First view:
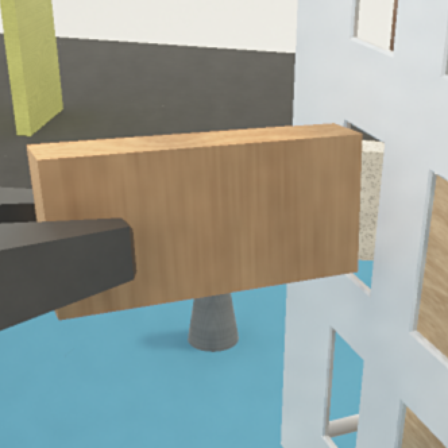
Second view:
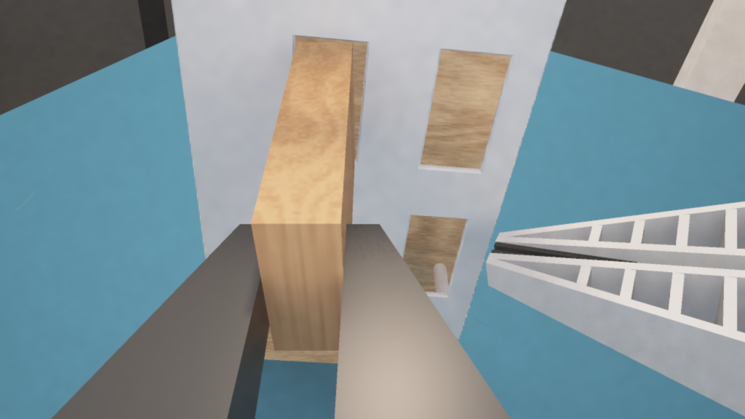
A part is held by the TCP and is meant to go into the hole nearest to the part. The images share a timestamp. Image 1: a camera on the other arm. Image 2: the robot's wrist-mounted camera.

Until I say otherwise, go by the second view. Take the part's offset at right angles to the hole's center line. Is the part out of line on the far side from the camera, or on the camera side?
On the camera side, 2.9 mm.

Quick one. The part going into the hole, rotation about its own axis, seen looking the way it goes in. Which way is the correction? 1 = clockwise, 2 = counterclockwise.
1

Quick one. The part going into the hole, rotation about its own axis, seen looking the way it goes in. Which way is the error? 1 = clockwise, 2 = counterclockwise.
2

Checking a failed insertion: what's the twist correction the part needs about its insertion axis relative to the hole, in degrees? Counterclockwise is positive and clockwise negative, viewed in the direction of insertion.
-5.5°
